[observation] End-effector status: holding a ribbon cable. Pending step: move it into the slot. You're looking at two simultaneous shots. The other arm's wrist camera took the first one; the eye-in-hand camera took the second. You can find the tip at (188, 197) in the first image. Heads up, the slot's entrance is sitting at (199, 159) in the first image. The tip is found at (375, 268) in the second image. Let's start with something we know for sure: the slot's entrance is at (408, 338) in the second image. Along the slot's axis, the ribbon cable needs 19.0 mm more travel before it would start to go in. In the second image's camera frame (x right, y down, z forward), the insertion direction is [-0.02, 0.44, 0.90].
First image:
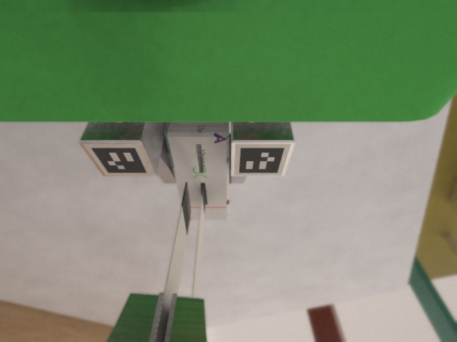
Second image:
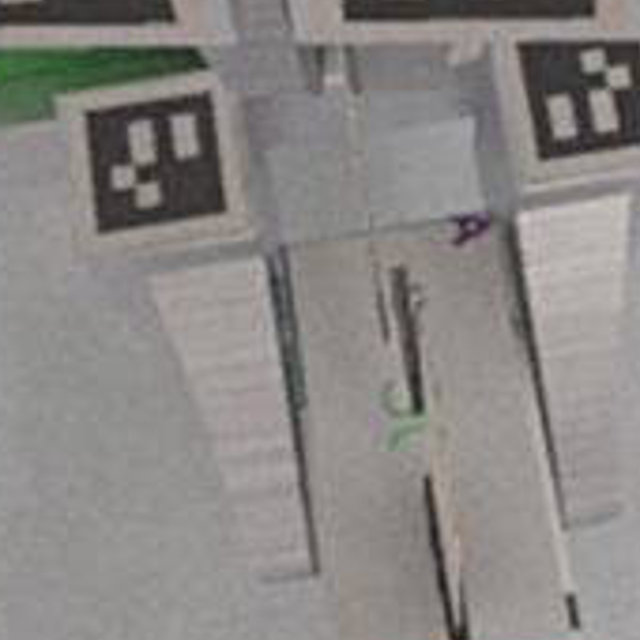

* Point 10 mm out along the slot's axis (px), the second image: (405, 306)
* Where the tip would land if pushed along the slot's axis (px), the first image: (194, 158)
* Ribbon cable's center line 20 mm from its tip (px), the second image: (358, 155)
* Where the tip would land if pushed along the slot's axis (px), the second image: (384, 332)
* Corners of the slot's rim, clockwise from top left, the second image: (387, 267), (404, 264), (430, 412), (412, 416)

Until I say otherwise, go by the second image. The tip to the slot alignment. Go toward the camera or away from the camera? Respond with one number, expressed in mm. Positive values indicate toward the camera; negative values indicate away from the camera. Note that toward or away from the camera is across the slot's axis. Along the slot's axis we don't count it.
1

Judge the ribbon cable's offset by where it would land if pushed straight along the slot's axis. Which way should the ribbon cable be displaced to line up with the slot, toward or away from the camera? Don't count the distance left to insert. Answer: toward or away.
toward
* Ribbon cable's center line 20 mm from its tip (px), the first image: (179, 251)

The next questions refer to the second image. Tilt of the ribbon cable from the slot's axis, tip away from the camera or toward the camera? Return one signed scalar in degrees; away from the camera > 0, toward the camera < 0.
-7

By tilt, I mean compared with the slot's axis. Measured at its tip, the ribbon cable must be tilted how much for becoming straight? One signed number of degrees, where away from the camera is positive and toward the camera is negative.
+7°

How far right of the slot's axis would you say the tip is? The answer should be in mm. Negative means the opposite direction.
-2

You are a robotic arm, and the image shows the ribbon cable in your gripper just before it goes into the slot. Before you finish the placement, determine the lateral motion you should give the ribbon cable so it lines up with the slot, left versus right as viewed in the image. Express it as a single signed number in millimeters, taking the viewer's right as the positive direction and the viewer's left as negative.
+2 mm
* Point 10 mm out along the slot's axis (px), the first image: (197, 179)
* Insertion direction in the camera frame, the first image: [0.00, -0.73, 0.69]

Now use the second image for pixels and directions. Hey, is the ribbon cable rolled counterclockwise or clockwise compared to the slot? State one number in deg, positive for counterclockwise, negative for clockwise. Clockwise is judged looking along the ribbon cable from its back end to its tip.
-1
